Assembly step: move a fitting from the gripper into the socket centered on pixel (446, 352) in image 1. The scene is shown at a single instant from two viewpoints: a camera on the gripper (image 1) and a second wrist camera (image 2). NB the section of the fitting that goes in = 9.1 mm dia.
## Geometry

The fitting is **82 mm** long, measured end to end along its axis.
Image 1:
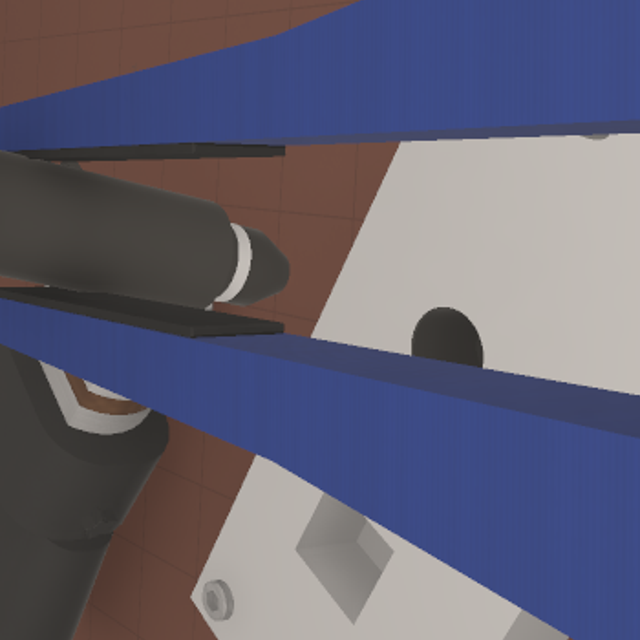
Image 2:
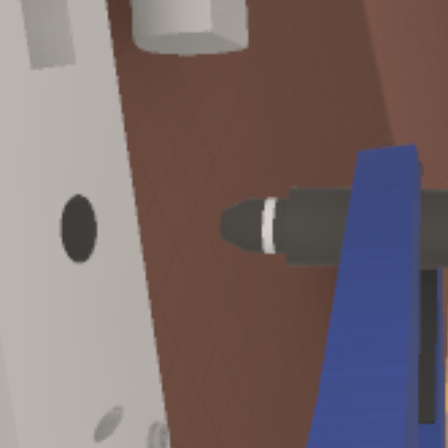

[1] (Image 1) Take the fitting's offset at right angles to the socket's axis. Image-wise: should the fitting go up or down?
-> Down

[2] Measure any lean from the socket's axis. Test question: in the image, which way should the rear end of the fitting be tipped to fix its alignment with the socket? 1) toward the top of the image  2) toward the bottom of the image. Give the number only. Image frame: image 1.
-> 2

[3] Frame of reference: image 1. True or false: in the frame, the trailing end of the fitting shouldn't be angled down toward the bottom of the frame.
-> False

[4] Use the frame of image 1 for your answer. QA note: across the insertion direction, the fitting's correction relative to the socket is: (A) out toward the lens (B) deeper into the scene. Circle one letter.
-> A

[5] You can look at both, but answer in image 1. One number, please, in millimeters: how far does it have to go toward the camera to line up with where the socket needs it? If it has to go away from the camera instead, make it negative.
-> +6.9 mm

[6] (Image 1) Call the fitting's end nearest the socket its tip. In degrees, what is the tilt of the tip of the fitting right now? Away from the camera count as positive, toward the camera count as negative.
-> -1.7°
